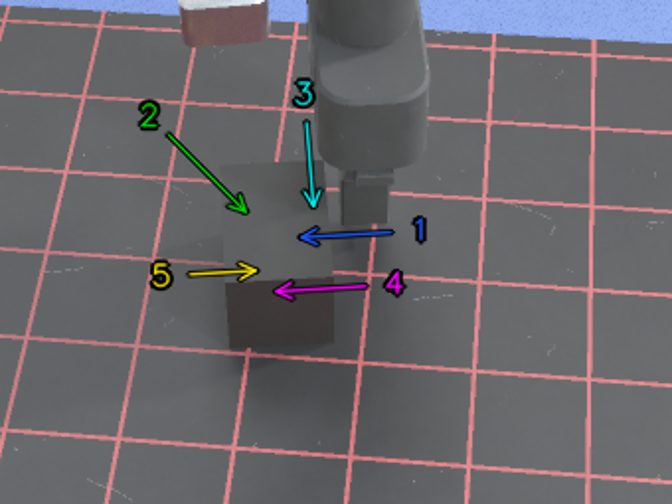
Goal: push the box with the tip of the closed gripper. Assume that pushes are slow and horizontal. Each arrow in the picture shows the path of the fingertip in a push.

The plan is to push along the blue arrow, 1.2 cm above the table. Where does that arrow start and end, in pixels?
From (391, 232) to (301, 237)

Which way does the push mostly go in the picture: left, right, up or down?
left

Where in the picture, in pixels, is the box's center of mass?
(276, 253)

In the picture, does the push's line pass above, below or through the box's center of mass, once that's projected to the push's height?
Above it

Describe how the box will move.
It slides, and turns counterclockwise by about 20° (seen from above).
